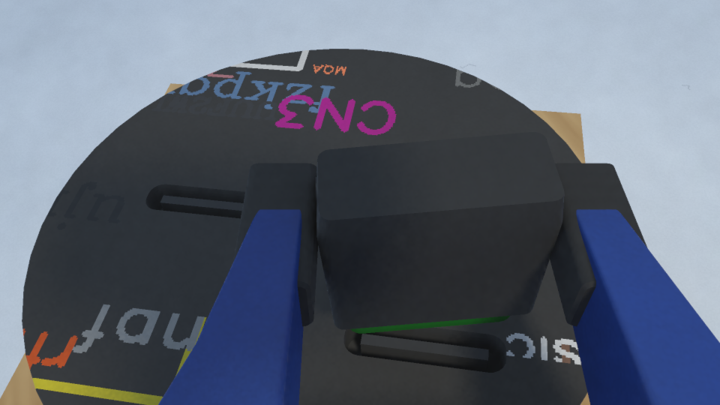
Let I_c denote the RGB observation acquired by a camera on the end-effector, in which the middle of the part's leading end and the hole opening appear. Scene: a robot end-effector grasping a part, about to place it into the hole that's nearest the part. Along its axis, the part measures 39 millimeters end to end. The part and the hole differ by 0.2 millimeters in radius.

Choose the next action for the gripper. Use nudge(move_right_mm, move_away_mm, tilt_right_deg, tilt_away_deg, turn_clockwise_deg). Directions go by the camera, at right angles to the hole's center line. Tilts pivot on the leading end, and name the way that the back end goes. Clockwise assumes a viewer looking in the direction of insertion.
nudge(-0.2, -2.7, 1, 2, 13)

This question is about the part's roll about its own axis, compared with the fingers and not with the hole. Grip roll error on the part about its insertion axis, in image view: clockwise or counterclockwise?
counterclockwise

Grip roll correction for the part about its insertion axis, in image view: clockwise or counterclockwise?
clockwise

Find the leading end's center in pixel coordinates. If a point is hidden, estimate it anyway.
[428, 309]

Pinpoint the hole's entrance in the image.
[424, 344]

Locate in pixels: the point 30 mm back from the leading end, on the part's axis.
[434, 212]

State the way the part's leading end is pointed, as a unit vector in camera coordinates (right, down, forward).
[0.06, 0.61, 0.79]

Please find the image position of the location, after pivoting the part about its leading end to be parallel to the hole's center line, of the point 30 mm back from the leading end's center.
[436, 207]

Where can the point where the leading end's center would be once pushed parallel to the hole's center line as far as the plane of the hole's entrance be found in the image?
[426, 332]

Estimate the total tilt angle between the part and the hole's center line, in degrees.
1.9°
